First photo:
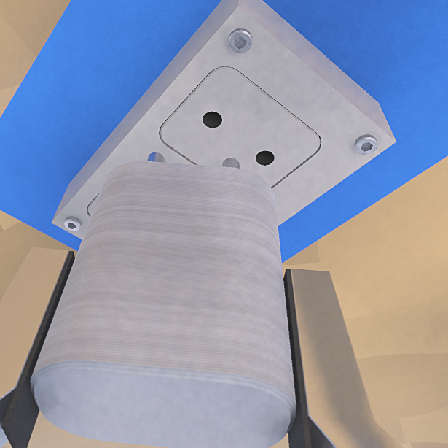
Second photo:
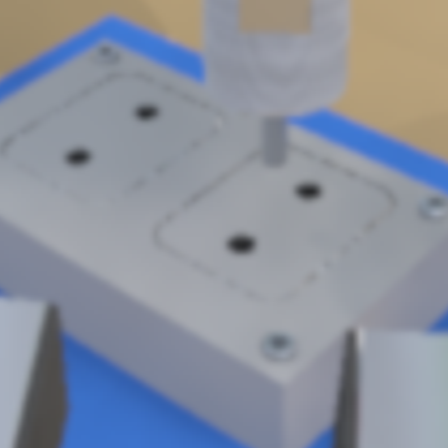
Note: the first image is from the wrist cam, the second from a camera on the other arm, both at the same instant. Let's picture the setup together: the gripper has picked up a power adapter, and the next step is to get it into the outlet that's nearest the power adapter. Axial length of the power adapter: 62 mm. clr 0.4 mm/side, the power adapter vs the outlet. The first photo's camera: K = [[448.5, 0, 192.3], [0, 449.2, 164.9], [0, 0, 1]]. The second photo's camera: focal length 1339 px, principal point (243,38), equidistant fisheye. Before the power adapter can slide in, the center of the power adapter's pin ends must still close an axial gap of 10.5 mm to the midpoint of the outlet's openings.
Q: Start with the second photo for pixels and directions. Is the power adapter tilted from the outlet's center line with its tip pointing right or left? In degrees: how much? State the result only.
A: Left, 1 degree
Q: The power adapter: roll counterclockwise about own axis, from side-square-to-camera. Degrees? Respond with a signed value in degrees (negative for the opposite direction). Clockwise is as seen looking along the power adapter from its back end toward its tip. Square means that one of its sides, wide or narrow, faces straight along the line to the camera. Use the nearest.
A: -2
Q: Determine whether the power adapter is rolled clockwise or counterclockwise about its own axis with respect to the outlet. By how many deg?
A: Counterclockwise, 36 degrees
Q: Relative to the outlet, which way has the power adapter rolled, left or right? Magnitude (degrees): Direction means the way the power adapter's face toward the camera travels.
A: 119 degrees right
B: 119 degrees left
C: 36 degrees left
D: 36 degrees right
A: D
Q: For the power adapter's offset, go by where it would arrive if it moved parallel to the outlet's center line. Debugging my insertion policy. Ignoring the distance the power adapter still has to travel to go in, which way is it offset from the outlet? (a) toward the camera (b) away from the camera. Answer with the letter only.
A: b
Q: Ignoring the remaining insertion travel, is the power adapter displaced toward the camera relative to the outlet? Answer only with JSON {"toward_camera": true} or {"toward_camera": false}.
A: {"toward_camera": false}
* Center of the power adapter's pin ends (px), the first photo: (193,160)
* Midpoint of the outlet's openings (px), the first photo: (239,139)
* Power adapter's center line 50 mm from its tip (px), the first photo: (170,341)
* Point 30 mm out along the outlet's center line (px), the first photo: (238,218)
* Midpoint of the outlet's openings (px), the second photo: (276,217)
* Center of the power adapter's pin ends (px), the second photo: (276,130)
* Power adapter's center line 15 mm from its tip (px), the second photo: (277,59)
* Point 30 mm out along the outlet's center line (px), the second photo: (274,73)
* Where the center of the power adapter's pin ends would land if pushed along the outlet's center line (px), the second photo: (276,177)
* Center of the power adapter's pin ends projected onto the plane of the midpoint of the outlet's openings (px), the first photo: (196,137)
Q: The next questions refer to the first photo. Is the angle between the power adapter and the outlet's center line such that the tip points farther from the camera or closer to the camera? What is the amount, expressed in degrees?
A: Farther, 1 degree
